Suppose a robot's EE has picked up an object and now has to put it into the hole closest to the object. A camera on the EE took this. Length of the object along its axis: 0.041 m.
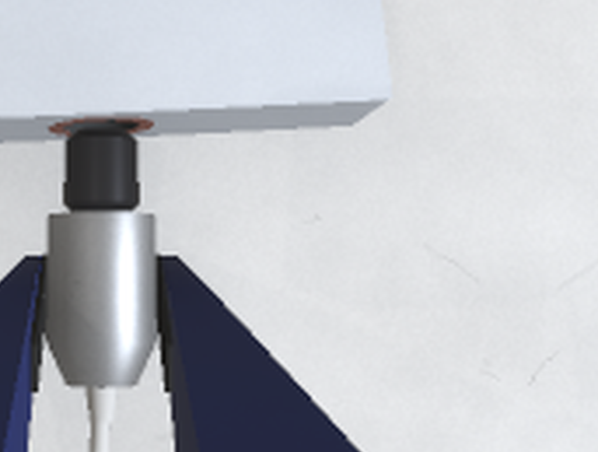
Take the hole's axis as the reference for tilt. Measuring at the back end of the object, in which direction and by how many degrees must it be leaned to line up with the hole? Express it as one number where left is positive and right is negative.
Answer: -3°
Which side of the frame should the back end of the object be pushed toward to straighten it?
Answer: Right
